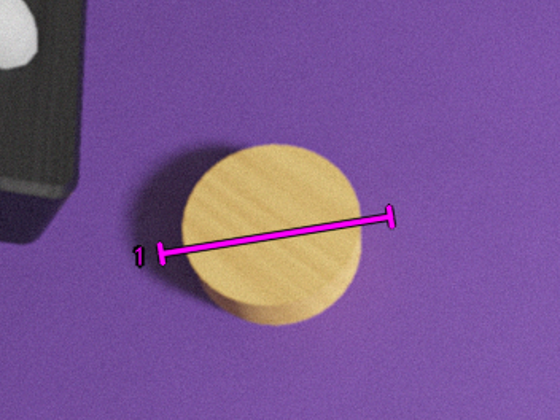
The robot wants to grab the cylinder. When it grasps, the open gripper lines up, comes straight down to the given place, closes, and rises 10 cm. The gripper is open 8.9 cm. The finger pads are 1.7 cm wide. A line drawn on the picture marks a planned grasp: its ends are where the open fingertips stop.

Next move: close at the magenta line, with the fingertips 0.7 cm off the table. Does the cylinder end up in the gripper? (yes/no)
yes
